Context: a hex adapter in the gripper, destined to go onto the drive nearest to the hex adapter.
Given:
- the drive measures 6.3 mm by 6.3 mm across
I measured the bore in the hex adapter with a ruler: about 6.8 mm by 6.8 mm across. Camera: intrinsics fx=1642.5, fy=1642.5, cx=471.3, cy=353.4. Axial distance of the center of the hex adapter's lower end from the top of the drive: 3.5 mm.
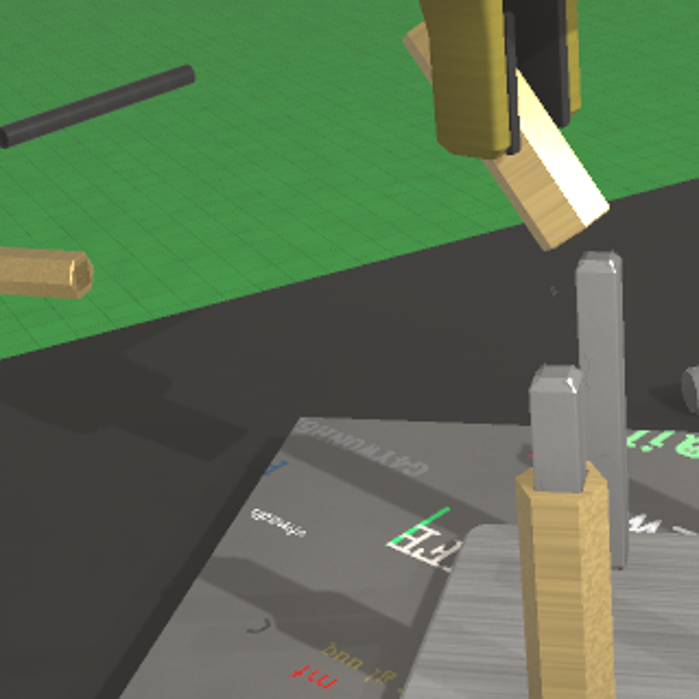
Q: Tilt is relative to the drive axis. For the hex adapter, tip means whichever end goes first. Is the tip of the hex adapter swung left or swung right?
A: It's swung right.
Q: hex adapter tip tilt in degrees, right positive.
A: 31
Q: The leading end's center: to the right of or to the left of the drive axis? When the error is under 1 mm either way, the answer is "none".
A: left
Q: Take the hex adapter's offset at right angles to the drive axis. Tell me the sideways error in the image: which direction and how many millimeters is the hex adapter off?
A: Left, 3.1 mm
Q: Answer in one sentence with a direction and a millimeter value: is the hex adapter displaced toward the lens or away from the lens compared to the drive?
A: It is displaced 2.2 mm away from the lens.
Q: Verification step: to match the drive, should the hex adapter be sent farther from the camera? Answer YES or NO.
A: NO
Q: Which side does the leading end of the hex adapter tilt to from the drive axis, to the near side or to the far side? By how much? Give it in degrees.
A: 16 degrees to the near side
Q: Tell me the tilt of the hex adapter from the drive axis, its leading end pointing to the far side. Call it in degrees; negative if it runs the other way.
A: -16
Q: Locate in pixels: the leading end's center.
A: [577, 230]
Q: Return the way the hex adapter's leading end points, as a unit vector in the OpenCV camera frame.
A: [0.56, 0.82, 0.09]
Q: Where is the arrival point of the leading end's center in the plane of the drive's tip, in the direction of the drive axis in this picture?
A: [577, 251]
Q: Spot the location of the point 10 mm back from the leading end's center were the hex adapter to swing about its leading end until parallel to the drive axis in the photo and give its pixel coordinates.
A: [574, 168]
